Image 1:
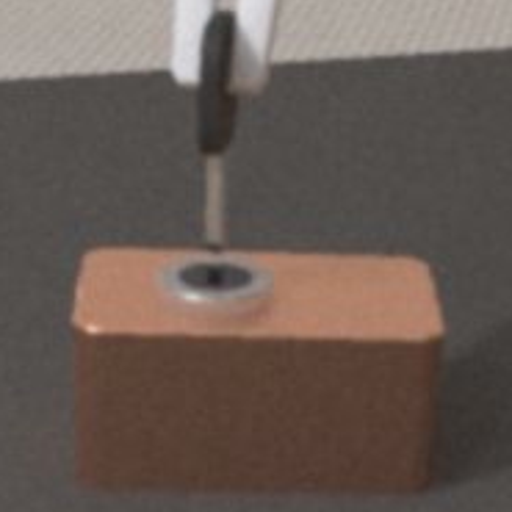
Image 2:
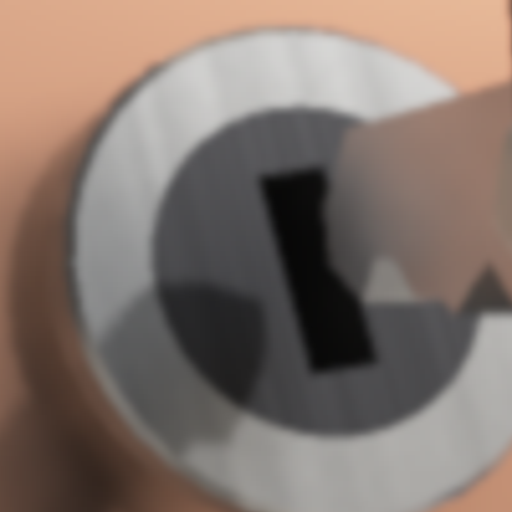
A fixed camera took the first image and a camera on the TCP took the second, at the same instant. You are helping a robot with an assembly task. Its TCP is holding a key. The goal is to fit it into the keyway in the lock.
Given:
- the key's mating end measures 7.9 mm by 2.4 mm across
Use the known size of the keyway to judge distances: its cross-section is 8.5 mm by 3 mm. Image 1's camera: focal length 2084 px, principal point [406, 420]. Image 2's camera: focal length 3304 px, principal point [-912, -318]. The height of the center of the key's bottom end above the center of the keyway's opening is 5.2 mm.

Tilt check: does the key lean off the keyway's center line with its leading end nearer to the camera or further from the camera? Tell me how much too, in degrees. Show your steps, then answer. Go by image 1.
If it were straight, the key would be seen about 68° from end-on
It's seen about 72° from end-on
Its rear end leans 72 - 68 = 4° further from the camera, so its leading end points nearer to the camera
=> Nearer, 4°

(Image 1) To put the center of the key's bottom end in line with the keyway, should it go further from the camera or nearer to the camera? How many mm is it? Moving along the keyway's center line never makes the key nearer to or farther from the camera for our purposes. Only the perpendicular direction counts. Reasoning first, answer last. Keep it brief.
Image 1: leading end at [216, 251], keyway at [215, 276]
Image 2: leading end at [357, 234], keyway at [316, 269]
Let g be the gap along the axis, d the offset away from image 1's camera, and s the offset to the right in image 1
s ≈ 0.0 mm
In image 1 it looks 4.5 mm out along the axis: 0.92 g + 0.38 d = 4.5
In image 2 it looks -0.7 mm across the axis (down is positive): 0.98 d - 0.19 s = -0.7
Solving: g = 5.2 mm, d = -0.7 mm
=> Further, 0.7 mm

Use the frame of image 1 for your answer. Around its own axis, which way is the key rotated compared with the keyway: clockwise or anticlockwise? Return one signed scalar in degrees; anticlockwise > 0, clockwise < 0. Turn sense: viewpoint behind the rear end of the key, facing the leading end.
-9
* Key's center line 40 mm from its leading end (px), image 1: [219, 33]
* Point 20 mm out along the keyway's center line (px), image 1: [218, 173]
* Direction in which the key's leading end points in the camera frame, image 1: [-0.05, 0.92, 0.39]
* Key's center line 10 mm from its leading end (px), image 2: [460, 212]
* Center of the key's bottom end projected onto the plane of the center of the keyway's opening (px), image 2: [311, 252]
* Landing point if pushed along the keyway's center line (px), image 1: [215, 278]
